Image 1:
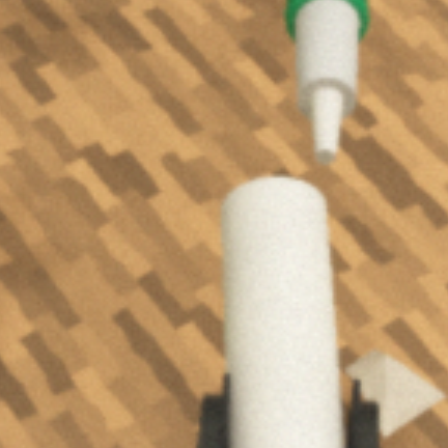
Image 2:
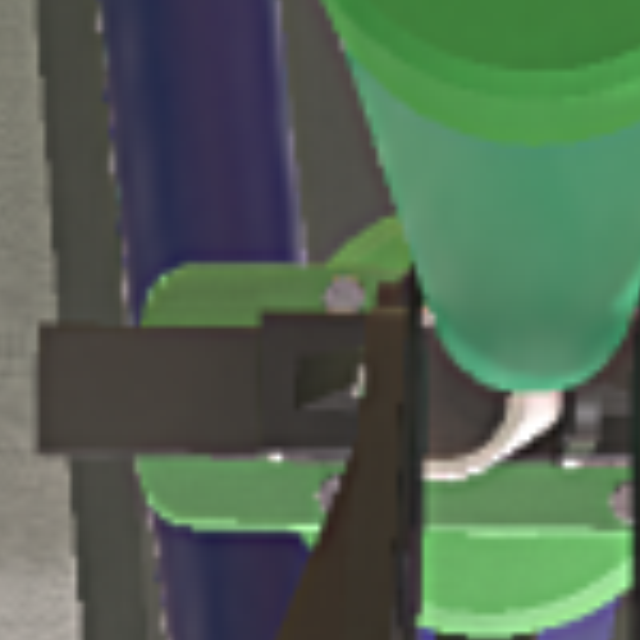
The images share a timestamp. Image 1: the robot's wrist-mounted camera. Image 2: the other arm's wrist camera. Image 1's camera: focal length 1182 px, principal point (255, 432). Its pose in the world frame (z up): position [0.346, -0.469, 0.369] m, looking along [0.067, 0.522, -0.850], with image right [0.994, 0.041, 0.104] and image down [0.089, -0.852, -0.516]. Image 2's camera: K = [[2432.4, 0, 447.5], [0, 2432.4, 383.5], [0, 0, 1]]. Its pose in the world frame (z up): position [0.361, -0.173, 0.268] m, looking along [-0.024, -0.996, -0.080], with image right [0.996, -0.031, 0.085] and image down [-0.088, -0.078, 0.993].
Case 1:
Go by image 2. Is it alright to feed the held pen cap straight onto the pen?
No. Tilt the held pen cap's rear end 4.6° left and 7.0° down in the image, pivoting on its leading end. Move the held pen cap 6.9 mm right and 2.6 mm up in the image. Then guide it straight on.
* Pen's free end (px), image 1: (325, 156)
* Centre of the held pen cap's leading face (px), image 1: (273, 208)
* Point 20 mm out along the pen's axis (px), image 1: (324, 268)
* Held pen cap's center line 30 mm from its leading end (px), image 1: (284, 415)
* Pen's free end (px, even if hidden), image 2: (530, 341)
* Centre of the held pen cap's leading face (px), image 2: (441, 392)
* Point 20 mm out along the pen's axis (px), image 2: (529, 368)
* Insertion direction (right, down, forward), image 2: [-0.03, -0.09, -1.00]
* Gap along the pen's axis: 12.4 mm
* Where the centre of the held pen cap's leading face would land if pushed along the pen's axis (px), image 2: (436, 377)
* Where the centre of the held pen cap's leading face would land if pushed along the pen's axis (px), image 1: (276, 140)
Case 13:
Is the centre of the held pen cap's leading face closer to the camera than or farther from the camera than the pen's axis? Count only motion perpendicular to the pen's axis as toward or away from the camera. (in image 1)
Closer
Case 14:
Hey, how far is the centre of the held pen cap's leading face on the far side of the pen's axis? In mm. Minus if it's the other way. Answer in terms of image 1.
-2.9
